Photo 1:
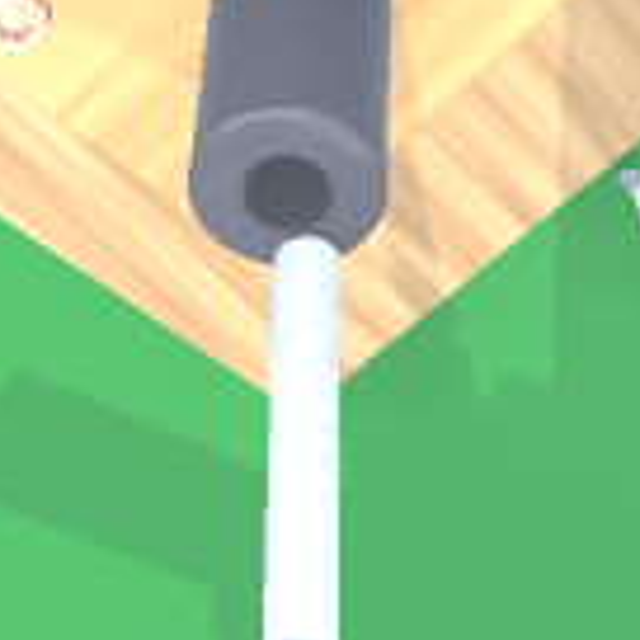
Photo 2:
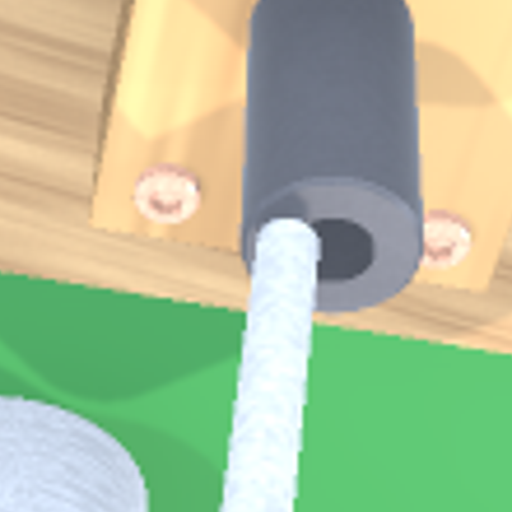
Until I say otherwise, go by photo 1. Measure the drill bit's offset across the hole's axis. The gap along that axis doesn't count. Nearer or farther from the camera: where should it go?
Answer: nearer

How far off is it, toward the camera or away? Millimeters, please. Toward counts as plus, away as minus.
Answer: -3.5 mm

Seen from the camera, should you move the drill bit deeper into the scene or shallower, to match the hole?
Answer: Shallower

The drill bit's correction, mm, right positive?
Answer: -1.5 mm

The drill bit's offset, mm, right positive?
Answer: 1.5 mm

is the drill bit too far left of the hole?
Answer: no

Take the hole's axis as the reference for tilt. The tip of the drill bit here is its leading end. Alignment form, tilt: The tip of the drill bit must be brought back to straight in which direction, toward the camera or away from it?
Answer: The tip must be brought back 5° away from the camera.

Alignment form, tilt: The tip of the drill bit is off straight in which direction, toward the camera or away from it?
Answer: The tip is off straight by 5° toward the camera.

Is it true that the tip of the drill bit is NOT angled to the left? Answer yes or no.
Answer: no
